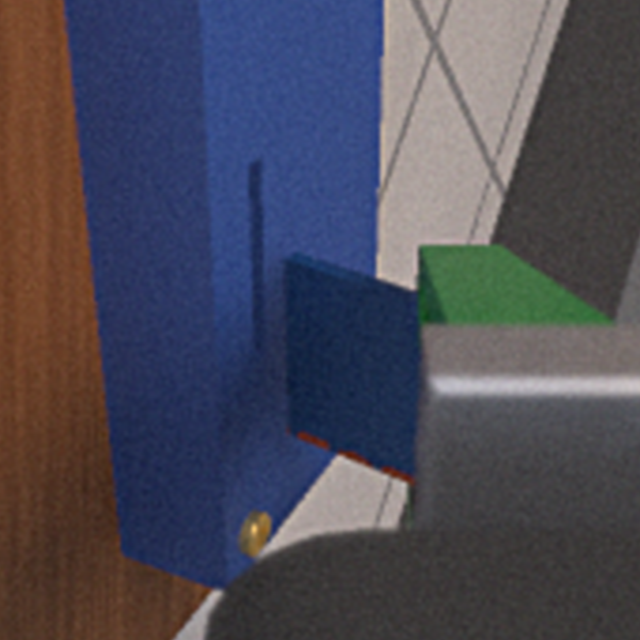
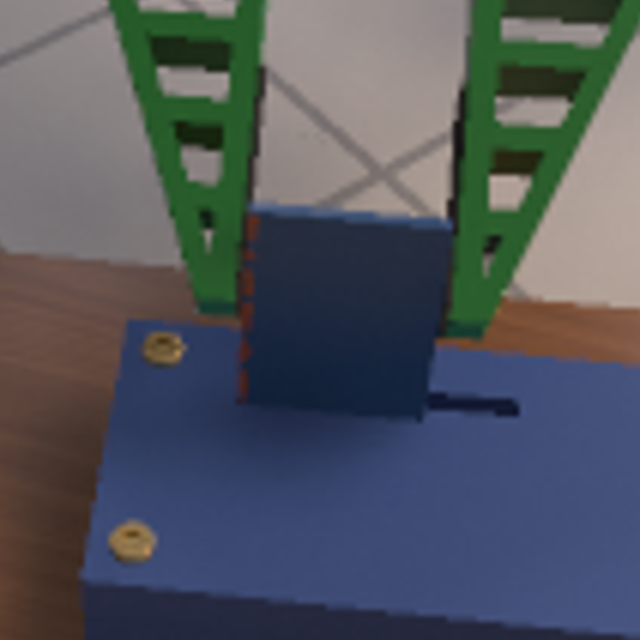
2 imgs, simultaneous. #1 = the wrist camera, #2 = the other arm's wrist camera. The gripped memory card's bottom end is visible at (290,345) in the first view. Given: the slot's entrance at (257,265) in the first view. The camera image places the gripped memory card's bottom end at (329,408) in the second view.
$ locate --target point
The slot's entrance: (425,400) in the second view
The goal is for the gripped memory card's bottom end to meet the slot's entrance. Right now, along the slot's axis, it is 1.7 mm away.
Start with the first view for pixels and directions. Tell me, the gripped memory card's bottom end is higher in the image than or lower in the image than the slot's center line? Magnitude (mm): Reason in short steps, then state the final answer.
Leading end at (290,345), slot at (257,265)
Gap along the axis ≈ 1.7 mm
Pushed straight in, it lands at (277,342)
Its miss has a component of 69.4 px down in the image
Scale that way ≈ 8.91 px/mm
Offset = 69.4 / 8.91 = 7.8 mm
So: Lower, 7.8 mm

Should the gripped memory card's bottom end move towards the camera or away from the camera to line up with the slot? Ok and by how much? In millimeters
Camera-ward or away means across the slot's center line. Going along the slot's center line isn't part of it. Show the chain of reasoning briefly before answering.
The first view: leading end at (290,345), slot at (257,265)
The second view: leading end at (329,408), slot at (425,400)
Let g be the gap along the axis, d the offset away from the first view's camera, and s the offset downward in the first view
s ≈ 7.8 mm
In the first view it looks 5.9 mm out along the axis: 0.9 g + 0.43 d - 0.01 s = 5.9
In the second view it looks -3.1 mm out along the axis: 0.62 g - 0.69 d + 0.38 s = -3.1
Solving: g = 1.7 mm, d = 10.3 mm
So: Towards, 10.3 mm

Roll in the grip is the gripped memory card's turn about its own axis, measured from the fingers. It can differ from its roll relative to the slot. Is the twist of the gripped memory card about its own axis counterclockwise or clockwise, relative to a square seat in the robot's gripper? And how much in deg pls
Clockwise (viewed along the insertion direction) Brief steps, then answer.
Across its leading end, its midline runs from (288,254) to (291,429)
Square in the fingers, that would run from (288,254) to (291,429)
So it's rolled about 0°
So: 0°

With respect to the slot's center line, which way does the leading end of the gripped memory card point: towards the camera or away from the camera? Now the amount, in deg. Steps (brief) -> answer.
Leading end at (290,345)
10 mm back along its center line: (363,372)
If it were straight, that would be at (369,367)
The difference has a component of 3.2 px towards the camera
At about 2.99 px/mm, that's 3.2 / 2.99 = 1.1 mm
Its rear end leans asin(1.1 / 10) = 6° that way, so its leading end points away from the camera
So: Away, 6°
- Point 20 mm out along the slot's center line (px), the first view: (429,308)
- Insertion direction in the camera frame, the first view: [-0.89, -0.23, 0.38]
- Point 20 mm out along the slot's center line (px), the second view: (442,300)
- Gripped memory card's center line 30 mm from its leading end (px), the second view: (349,228)
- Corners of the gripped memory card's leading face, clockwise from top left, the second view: (238,393), (423,411), (423,422), (236,404)
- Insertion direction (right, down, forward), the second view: [-0.01, 0.63, 0.77]
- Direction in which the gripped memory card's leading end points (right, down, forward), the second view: [-0.03, 0.73, 0.69]
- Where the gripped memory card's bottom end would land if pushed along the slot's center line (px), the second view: (329,416)

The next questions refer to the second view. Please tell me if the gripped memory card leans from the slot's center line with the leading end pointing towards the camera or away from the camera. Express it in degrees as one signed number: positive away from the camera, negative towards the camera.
-7

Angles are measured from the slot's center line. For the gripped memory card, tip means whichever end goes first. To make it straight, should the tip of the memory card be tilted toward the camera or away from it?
The tip should be tilted 7° away from the camera.
